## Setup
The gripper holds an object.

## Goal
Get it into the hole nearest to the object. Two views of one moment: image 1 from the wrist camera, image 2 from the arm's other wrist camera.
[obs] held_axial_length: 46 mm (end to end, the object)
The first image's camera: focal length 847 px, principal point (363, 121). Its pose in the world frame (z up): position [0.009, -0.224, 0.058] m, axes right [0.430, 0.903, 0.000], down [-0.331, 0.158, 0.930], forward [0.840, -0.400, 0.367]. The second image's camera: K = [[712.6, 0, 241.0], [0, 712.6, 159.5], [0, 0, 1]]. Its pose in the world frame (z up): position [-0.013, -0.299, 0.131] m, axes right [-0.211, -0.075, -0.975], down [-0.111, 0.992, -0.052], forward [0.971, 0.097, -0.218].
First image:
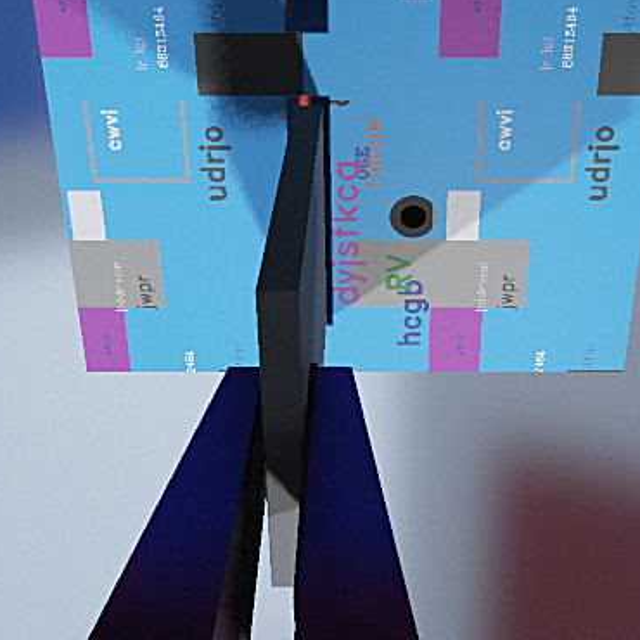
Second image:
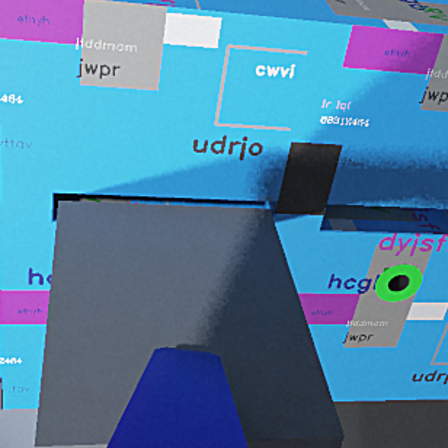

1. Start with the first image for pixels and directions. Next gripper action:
It's lined up and straight, so guide it straight in.
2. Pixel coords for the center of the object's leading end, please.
(311, 218)
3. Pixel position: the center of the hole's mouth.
(311, 216)
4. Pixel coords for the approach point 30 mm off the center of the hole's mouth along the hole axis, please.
(295, 343)
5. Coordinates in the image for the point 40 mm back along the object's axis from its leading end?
(289, 407)
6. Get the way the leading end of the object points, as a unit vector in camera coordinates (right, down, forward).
[0.00, -0.37, 0.93]
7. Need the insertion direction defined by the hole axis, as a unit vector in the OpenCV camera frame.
[0.00, -0.37, 0.93]
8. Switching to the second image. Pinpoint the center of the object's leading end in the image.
(166, 213)
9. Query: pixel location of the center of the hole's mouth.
(167, 212)
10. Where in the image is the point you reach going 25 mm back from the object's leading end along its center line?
(179, 320)
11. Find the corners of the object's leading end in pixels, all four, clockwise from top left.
(58, 199), (269, 208), (266, 225), (57, 218)
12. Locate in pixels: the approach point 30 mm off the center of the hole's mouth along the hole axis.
(184, 345)
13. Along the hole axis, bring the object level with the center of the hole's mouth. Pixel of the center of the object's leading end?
(166, 212)
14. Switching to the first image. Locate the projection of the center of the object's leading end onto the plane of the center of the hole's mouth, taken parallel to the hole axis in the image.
(311, 218)
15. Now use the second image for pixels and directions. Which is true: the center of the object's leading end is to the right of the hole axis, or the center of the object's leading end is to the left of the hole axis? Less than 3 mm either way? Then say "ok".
ok
